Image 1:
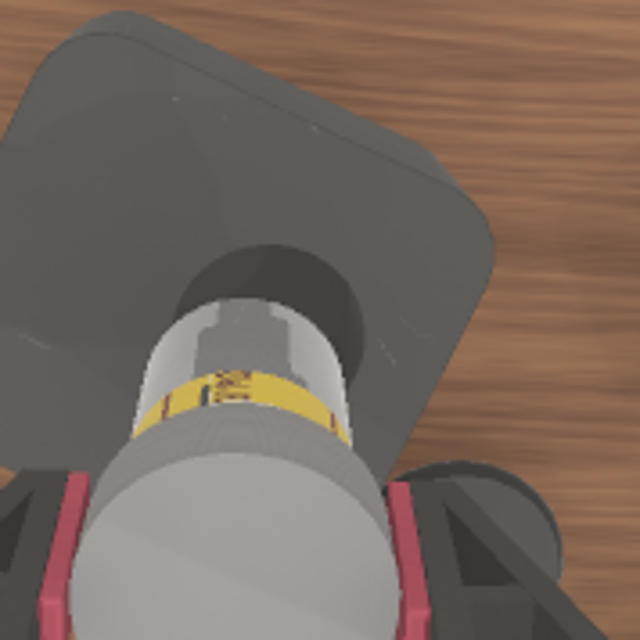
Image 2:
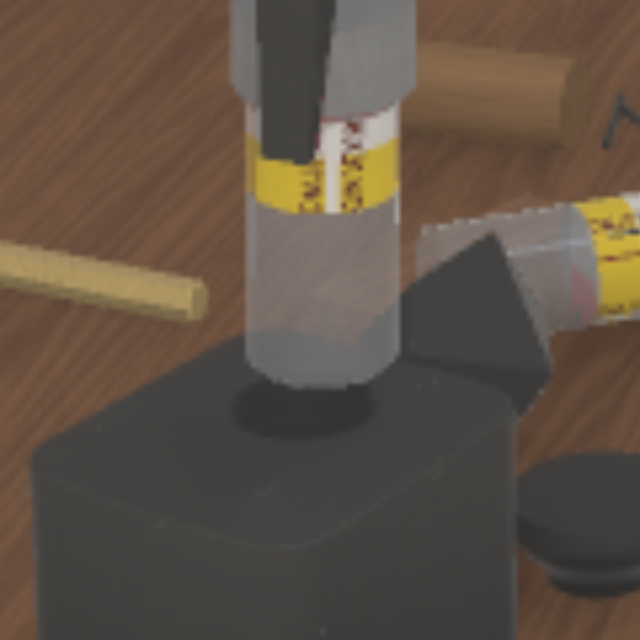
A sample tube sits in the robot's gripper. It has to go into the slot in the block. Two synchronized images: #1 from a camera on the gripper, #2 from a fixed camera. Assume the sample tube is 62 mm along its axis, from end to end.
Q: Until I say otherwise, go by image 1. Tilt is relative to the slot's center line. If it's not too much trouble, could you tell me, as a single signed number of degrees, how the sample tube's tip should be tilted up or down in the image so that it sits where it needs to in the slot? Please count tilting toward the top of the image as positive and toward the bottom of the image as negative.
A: -2°
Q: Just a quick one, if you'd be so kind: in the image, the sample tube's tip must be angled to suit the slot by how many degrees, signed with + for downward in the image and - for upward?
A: +2°
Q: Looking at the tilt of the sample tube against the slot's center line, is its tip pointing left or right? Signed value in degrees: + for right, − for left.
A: 1
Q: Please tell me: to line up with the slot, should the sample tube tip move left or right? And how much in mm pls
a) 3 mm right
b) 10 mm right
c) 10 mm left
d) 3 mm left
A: a
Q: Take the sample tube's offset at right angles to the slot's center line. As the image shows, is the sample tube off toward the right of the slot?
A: No
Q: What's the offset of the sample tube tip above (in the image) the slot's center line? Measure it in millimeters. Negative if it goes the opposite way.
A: -4
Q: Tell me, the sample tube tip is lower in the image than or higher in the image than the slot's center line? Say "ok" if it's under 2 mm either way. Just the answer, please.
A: lower
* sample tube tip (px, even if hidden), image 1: [243, 390]
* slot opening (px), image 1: [268, 338]
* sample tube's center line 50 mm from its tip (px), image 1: [236, 550]
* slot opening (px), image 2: [304, 405]
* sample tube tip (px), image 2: [322, 356]
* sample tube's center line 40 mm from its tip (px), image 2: [324, 127]
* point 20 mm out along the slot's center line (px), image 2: [301, 291]
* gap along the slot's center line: 10 mm
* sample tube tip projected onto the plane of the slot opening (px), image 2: [323, 415]
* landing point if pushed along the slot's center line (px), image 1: [242, 368]
